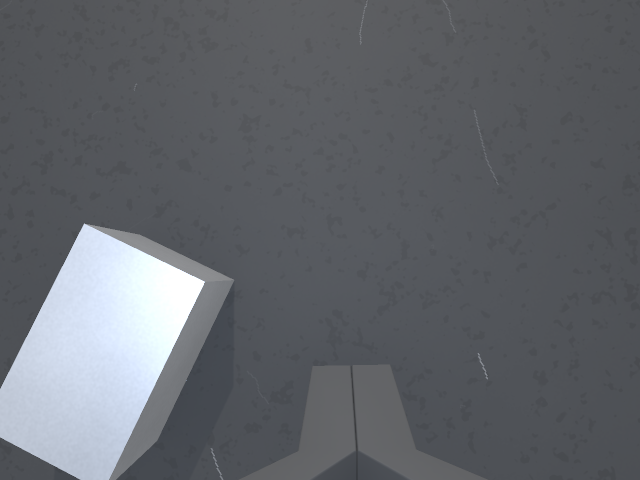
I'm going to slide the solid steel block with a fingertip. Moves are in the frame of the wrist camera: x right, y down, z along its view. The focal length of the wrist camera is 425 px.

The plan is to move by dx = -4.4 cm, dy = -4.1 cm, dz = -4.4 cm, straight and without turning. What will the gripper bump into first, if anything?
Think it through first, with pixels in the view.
Path of the gripper's tip: (351, 389) to (63, 208)
Height above the table: 0.9 cm to 5.8 cm
Nothing is in the way.
Answer: Nothing
